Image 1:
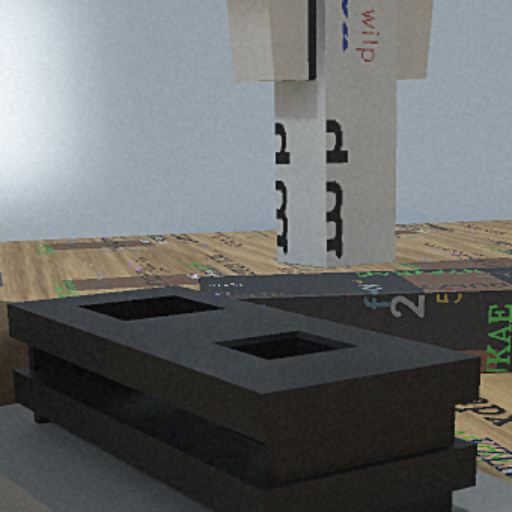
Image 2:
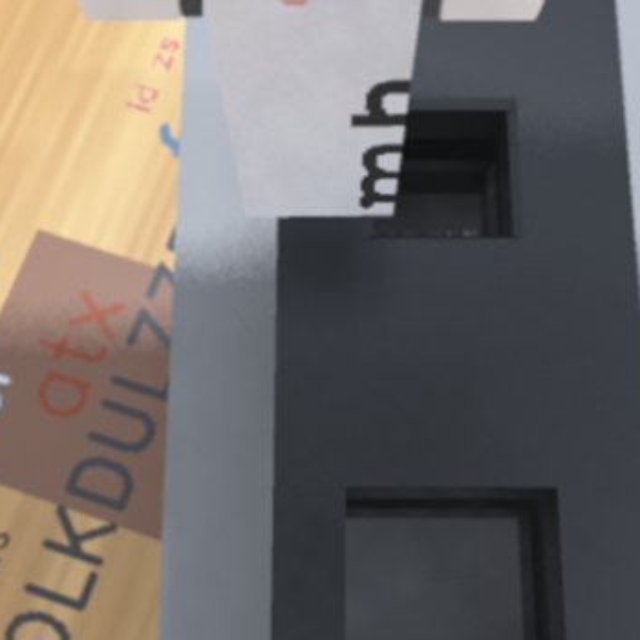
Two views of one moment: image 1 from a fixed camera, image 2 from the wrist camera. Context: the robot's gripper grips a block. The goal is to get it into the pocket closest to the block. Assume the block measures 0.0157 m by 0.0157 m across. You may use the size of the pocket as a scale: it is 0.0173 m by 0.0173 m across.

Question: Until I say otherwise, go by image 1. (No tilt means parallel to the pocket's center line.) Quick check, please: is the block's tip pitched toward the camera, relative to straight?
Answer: Yes

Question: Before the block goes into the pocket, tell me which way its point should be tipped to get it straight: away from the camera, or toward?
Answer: Away

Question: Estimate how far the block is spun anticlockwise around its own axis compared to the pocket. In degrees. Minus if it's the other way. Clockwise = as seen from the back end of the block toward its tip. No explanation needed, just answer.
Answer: +1

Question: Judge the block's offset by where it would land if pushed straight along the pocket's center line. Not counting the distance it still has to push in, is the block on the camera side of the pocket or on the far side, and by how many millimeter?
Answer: On the far side, 13.1 mm.

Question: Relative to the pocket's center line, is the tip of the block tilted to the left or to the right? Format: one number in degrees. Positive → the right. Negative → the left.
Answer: 0
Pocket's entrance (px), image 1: [284, 344]
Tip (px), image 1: [335, 262]
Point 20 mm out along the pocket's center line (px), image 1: [282, 231]
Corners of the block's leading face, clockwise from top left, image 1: [277, 262], [343, 256], [395, 262], [326, 268]
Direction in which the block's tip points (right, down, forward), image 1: [0.02, 0.96, 0.28]
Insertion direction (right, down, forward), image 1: [0.02, 0.95, 0.31]
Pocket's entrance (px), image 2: [442, 166]
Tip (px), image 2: [318, 149]
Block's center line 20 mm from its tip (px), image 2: [315, 35]
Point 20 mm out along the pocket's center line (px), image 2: [465, 67]
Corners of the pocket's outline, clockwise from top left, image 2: [371, 105], [508, 105], [514, 231], [373, 230]
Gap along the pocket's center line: 12.9 mm
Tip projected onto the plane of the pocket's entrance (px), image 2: [319, 205]
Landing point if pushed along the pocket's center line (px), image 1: [335, 330]

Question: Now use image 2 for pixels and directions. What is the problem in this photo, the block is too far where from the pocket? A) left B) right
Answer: A

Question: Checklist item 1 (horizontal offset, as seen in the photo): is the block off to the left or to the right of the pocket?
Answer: Left

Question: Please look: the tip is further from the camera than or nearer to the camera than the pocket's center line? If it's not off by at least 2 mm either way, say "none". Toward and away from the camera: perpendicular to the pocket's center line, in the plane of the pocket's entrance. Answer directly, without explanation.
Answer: Nearer

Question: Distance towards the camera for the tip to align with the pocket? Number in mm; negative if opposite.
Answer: -7.1
